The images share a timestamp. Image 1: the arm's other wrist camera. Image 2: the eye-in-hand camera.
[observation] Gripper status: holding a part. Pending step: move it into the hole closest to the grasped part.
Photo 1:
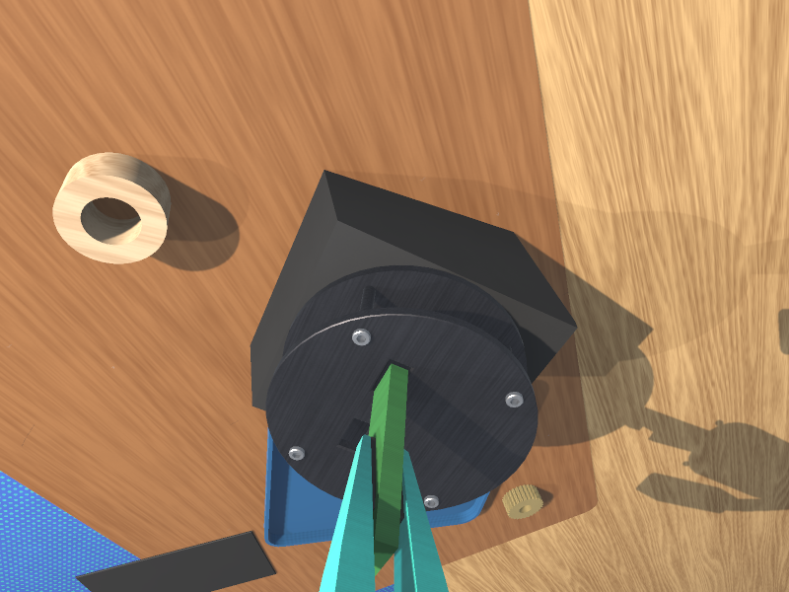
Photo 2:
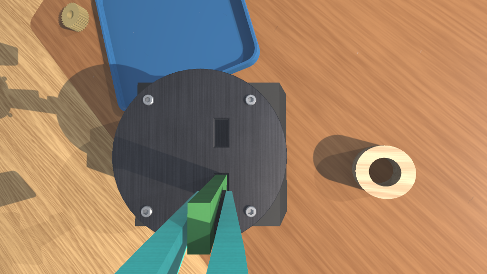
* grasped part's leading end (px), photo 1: (390, 381)
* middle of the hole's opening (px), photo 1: (391, 380)
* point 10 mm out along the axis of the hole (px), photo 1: (389, 398)
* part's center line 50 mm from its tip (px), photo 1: (380, 488)
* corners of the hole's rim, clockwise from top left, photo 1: (390, 360), (411, 368), (391, 399), (371, 391)
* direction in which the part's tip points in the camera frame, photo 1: [0.06, -0.54, 0.84]
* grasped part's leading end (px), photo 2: (221, 187)
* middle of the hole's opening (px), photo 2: (221, 187)
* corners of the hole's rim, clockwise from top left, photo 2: (214, 173), (228, 173), (228, 202), (214, 202)
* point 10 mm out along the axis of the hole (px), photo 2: (219, 191)
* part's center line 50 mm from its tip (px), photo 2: (209, 208)
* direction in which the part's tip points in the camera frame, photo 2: [0.00, 0.04, 1.00]
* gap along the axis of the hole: 0.2 mm
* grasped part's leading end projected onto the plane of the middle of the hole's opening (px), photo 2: (221, 187)
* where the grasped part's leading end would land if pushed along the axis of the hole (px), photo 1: (390, 380)
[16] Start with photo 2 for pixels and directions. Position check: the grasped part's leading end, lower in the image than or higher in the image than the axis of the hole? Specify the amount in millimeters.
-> higher, 0.2 mm
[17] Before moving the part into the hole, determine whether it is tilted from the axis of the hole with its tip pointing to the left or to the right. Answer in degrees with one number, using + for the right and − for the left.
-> 0
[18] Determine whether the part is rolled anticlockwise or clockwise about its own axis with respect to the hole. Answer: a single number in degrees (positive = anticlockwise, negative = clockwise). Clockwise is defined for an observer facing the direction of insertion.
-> 0
